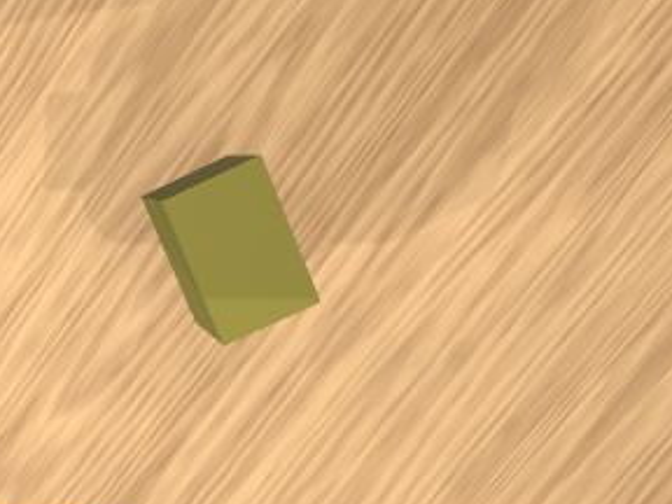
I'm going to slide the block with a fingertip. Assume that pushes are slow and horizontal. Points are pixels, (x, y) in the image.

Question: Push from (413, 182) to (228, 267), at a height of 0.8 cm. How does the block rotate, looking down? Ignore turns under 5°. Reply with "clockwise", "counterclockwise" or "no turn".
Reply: clockwise
